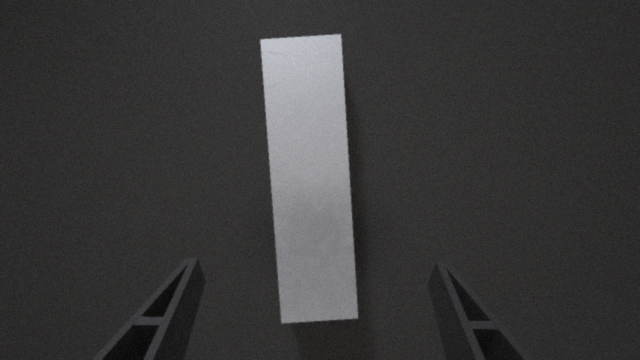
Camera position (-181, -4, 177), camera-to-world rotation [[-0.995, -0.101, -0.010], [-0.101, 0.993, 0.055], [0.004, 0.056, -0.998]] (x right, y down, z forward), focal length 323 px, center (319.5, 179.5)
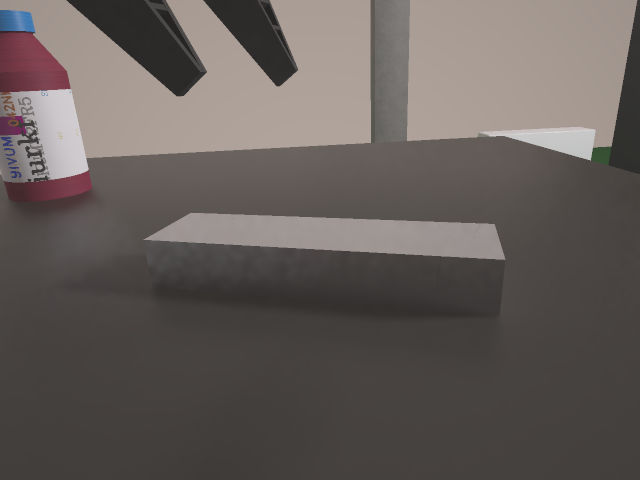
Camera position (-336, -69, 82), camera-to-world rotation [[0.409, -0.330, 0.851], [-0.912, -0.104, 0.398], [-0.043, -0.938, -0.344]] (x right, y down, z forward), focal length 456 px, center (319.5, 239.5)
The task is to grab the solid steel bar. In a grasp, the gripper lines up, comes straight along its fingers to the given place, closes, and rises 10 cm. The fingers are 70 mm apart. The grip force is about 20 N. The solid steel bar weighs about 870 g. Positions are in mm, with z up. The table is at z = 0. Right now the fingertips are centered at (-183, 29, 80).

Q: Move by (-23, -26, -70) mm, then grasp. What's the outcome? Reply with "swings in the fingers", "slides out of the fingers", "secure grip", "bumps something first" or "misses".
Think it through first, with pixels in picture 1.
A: Open fingertips: (298, 180) and (433, 182)
Their height above the table: 10 mm
Way in: a finger hits the solid steel bar at (292, 212).
Answer: bumps something first
